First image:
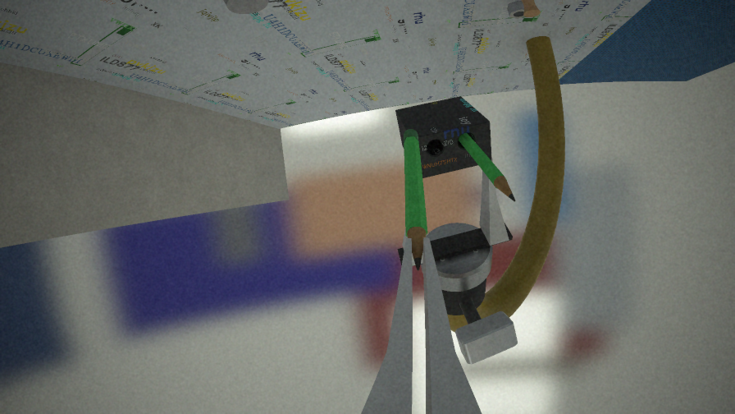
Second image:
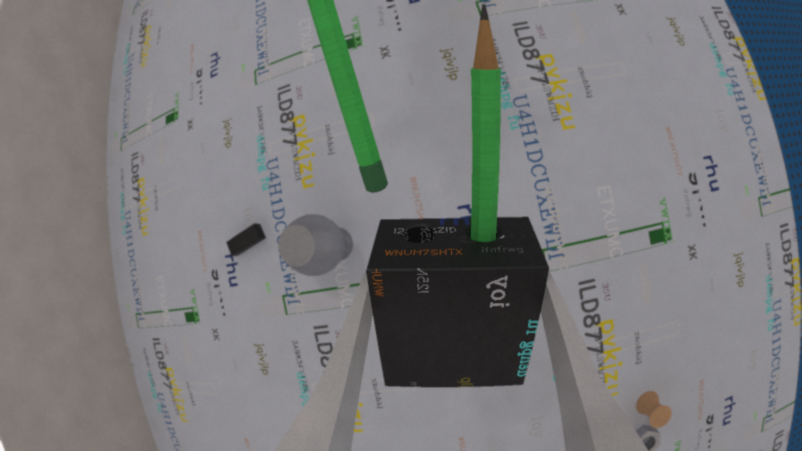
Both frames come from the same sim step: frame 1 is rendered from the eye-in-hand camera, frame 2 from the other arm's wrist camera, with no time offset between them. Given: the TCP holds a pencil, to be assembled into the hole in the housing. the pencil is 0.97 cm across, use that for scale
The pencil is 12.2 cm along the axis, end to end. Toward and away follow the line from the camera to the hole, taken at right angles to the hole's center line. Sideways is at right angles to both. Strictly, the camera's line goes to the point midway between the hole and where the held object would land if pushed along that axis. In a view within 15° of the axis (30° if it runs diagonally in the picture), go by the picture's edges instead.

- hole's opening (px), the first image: (435, 148)
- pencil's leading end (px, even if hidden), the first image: (410, 134)
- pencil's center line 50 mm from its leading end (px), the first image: (413, 172)
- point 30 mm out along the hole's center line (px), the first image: (447, 167)
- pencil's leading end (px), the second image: (377, 188)
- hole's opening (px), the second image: (419, 232)
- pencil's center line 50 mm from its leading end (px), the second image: (341, 72)
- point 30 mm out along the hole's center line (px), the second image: (415, 157)
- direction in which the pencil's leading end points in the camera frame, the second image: [0.25, 0.85, 0.47]
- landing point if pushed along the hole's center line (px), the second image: (379, 210)
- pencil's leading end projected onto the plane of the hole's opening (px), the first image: (407, 129)

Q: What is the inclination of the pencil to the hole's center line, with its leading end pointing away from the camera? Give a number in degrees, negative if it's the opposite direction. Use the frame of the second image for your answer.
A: -1

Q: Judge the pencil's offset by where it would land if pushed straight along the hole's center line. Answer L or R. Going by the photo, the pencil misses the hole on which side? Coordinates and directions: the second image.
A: L

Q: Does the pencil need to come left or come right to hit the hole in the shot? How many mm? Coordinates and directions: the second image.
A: Right, 15.1 mm

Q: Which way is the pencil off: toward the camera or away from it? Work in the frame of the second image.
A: Away from the camera, 21.7 mm.

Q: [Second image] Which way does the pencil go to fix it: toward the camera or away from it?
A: Toward the camera, 21.7 mm.

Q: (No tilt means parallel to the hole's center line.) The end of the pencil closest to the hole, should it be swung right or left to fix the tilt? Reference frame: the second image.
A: It should be swung left.

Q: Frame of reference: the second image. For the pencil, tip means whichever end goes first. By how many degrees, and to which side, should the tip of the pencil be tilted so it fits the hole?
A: 10° to the left
